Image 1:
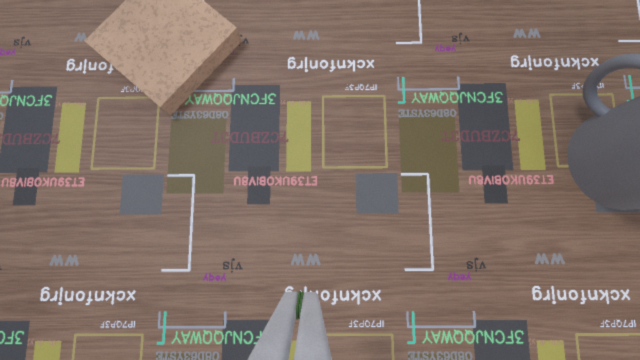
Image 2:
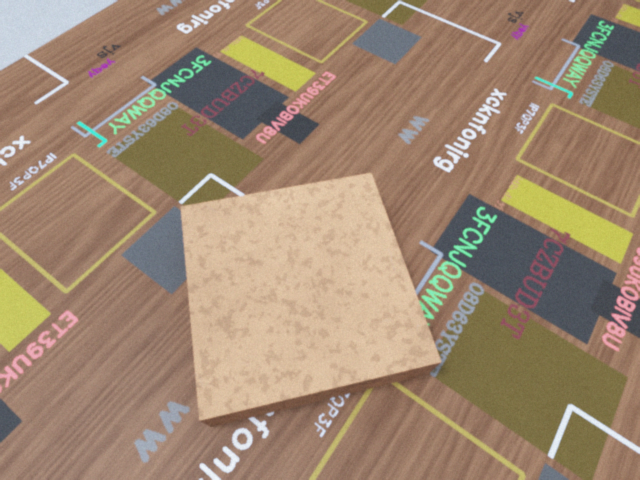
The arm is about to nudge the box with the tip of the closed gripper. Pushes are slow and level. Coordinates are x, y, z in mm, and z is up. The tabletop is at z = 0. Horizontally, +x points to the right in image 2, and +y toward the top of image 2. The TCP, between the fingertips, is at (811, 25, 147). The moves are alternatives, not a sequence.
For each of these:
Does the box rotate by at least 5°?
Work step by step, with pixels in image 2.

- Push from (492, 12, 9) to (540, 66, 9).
Center of mass: (299, 287)
Path: (133, 340) to (251, 235)
Looking along the push, its line passes 38 mm left of the center of mass.
Pushing on the left turns it clockwise.
Answer: Yes

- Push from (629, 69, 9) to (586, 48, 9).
Center of mass: (299, 287)
Path: (428, 231) to (345, 268)
The line of the push goes through the center of mass.
That leaves almost no lever to turn it.
Answer: No

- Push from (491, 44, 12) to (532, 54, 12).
Center of mass: (299, 287)
Path: (143, 271) to (233, 253)
Looking along the push, its line passes 23 mm left of the center of mass.
Pushing on the left turns it clockwise.
Answer: Yes

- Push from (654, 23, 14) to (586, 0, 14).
Center of mass: (299, 287)
Path: (500, 314) to (350, 367)
Looking along the push, its line passes 42 mm left of the center of mass.
Pushing on the left turns it clockwise.
Answer: Yes

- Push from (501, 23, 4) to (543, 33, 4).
Center of mass: (299, 287)
Path: (160, 320) to (253, 300)
Looking along the push, its line passes 1 mm left of the center of mass.
That leaves almost no lever to turn it.
Answer: No

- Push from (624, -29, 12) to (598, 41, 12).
Center of mass: (299, 287)
Path: (448, 444) to (371, 279)
Looking along the push, its line passes 33 mm right of the center of mass.
Pushing on the right turns it counterclockwise.
Answer: Yes

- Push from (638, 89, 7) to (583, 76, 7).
Center of mass: (299, 287)
Path: (439, 201) to (337, 220)
Looking along the push, its line passes 34 mm right of the center of mass.
Pushing on the right turns it counterclockwise.
Answer: Yes

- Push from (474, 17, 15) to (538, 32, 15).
Center of mass: (299, 287)
Path: (85, 325) to (239, 293)
Looking along the push, its line passes 1 mm left of the center of mass.
That leaves almost no lever to turn it.
Answer: No
